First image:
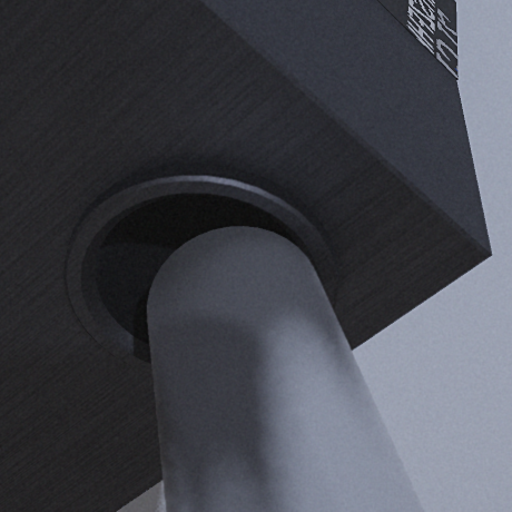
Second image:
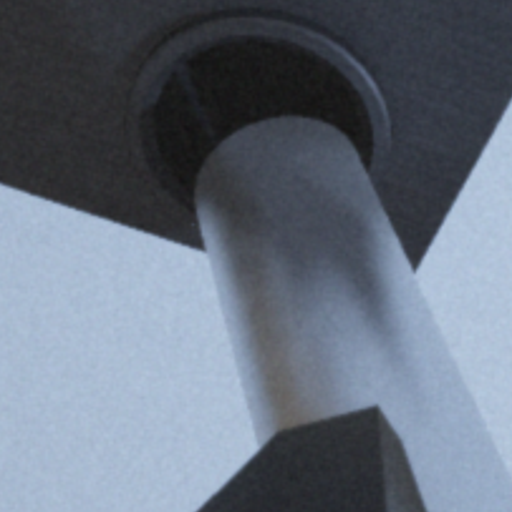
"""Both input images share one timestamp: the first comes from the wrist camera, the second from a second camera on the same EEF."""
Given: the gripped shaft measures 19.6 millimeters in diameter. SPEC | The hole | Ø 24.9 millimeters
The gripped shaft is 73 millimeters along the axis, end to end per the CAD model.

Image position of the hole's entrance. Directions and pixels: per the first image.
(201, 289)

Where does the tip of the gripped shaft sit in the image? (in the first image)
(233, 299)

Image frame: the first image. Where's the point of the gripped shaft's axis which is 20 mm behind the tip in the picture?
(258, 391)

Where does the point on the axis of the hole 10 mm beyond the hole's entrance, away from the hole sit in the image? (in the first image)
(192, 350)

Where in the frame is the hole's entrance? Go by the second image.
(255, 140)

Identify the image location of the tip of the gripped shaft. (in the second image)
(274, 176)

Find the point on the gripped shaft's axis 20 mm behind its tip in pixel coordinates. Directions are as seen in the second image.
(317, 296)

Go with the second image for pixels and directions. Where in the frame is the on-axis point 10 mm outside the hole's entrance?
(243, 190)

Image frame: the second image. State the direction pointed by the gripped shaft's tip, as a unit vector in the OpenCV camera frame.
[-0.31, -0.61, 0.73]

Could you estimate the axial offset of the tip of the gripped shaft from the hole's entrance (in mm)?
3

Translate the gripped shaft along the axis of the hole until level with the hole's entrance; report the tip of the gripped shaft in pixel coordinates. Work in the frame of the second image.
(277, 164)

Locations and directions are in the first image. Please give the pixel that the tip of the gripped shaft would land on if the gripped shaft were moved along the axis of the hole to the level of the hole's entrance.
(234, 284)

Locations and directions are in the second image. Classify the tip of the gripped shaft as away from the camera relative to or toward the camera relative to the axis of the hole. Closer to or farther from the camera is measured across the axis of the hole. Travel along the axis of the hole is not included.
away
